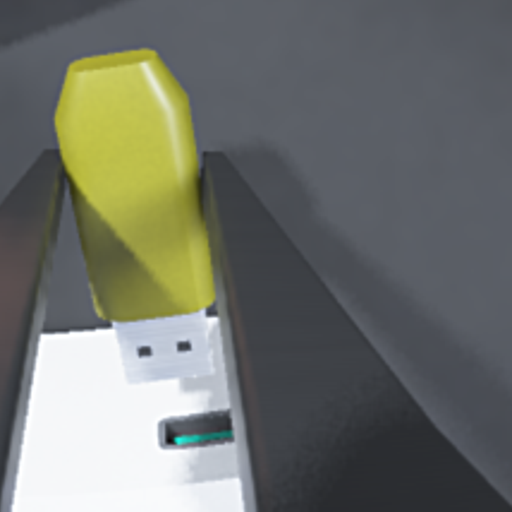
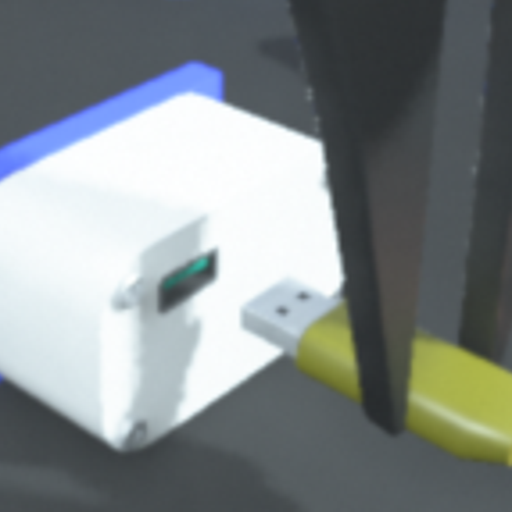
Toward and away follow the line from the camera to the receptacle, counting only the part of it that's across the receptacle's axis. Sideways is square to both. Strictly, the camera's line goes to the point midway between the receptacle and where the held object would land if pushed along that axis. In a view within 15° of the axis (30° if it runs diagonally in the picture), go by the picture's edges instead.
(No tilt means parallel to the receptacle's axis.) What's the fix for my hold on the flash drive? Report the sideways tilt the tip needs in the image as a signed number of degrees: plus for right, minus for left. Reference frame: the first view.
-2°
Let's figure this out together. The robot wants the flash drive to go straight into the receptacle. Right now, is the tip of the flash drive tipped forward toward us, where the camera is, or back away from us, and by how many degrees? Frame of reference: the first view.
Forward toward us, 2 degrees.
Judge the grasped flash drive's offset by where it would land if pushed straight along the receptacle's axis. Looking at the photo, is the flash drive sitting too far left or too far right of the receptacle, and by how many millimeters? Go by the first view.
Too far left, 4.2 mm
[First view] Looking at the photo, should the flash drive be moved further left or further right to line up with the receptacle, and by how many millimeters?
Further right, 4.2 mm
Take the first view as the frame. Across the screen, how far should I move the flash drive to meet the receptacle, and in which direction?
4.2 mm to the right
